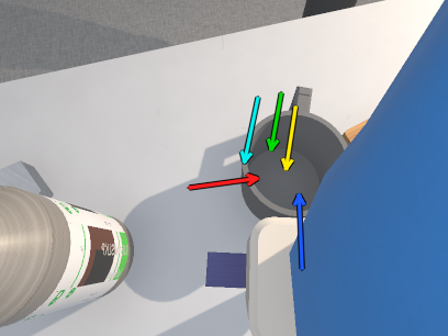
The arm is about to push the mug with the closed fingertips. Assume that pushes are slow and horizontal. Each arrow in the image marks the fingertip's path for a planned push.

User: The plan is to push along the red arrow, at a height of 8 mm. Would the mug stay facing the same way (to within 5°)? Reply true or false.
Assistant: true
